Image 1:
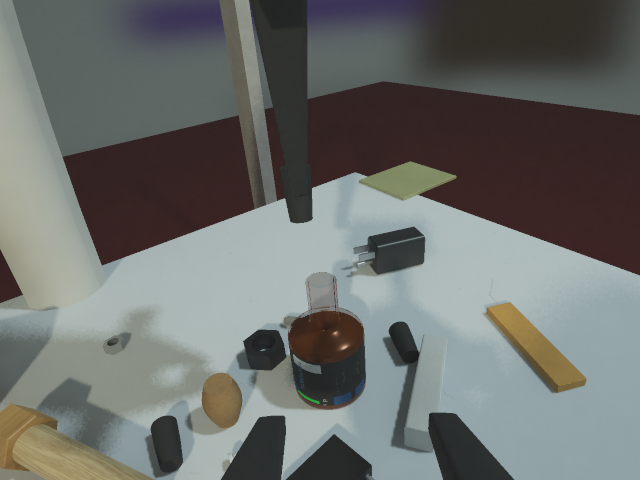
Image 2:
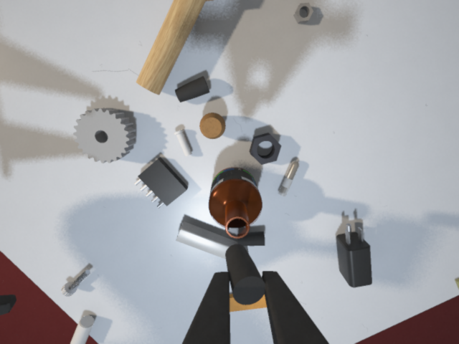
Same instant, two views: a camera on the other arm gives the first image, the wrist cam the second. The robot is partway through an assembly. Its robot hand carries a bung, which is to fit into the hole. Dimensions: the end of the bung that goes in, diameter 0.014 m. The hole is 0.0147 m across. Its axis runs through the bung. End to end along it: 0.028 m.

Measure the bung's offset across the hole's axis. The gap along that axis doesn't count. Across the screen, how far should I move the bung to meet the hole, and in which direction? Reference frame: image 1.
7 mm to the right
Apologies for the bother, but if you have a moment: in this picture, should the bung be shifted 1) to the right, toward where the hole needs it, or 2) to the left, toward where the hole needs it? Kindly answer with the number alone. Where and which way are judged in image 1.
1
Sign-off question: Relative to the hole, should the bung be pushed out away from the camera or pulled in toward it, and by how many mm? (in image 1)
Out away from the camera, 3 mm
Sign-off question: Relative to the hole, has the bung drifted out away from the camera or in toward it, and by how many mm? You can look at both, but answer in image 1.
In toward the camera, 3 mm
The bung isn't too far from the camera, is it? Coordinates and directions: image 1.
No, it isn't.
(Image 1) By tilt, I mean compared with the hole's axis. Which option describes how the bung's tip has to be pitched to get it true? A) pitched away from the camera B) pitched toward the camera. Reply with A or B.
A
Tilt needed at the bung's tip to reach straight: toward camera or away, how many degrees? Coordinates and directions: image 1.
Away, 10°
